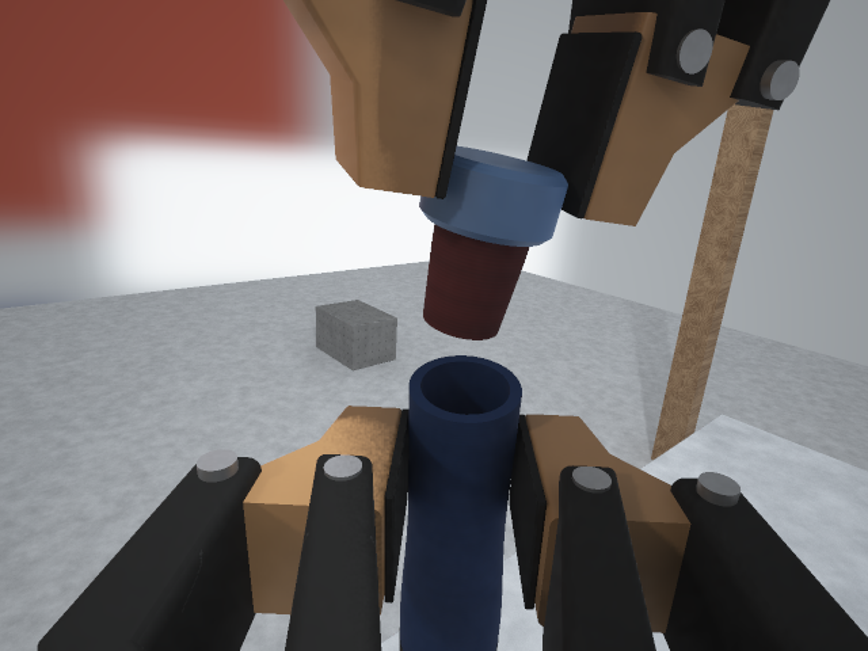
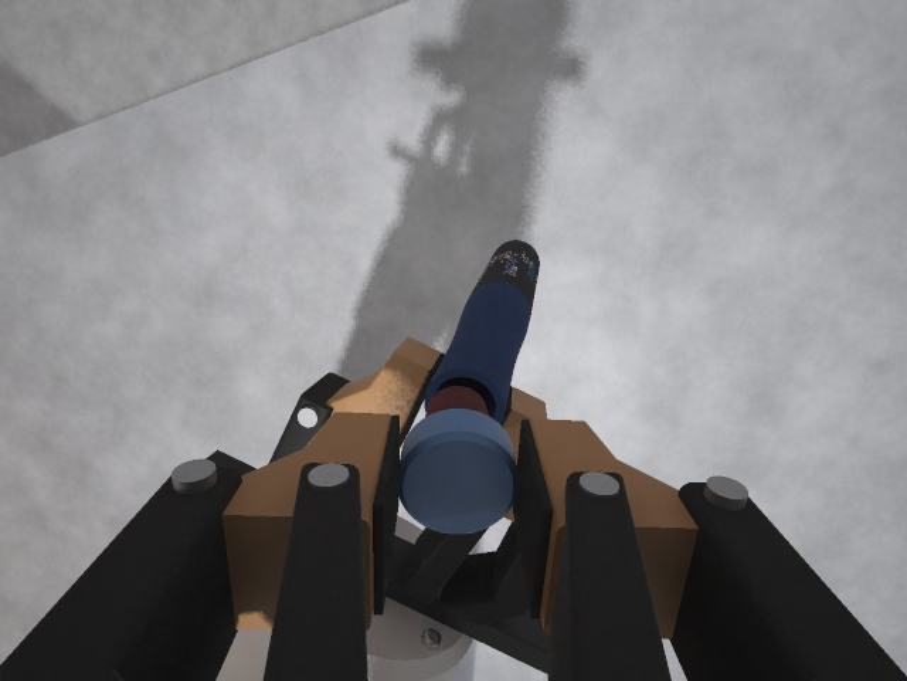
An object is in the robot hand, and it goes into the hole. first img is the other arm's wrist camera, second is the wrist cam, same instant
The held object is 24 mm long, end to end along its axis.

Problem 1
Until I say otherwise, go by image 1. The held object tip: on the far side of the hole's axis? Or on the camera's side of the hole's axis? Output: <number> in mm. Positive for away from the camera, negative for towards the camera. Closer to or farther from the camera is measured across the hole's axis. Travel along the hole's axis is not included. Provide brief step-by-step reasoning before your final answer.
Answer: Image 1: tip at [460, 321], hole at [465, 386]
Image 2: tip at [457, 413], hole at [464, 406]
Let g be the gap along the axis, d the offset away from image 1's camera, and s the offset to the right in image 1
s ≈ -1.3 mm
In image 1 it looks 9.4 mm out along the axis: 0.81 g + 0.58 d + 0.01 s = 9.4
In image 2 it looks 1.7 mm out along the axis: 0.5 g - 0.86 d + 0.12 s = 1.7
Solving: g = 9.3 mm, d = 3.2 mm
=> 3.2
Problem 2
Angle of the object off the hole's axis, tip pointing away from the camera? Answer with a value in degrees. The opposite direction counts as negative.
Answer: -5
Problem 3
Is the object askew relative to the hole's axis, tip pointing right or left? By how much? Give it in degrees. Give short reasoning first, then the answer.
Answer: Tip at [460, 321]
20 mm back along its center line: [493, 187]
If it were straight, that would be at [468, 187]
The difference has a component of 25.4 px right
At about 7.61 px/mm, that's 25.4 / 7.61 = 3.3 mm
Its tail end leans asin(3.3 / 20) = 9° that way, so its tip points left
=> 9° left
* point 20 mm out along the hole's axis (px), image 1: [473, 263]
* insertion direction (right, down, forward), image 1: [-0.04, 0.88, 0.48]
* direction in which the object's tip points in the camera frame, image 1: [-0.21, 0.90, 0.39]
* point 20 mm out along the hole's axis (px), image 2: [444, 460]
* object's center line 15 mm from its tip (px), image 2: [457, 456]
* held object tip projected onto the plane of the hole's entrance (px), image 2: [465, 391]
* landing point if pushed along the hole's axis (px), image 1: [457, 373]
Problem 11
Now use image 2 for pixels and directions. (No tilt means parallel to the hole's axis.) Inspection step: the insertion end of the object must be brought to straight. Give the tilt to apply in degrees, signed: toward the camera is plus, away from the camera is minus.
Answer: 4°
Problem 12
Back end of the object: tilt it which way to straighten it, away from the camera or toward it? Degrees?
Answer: Away from the camera, 4°
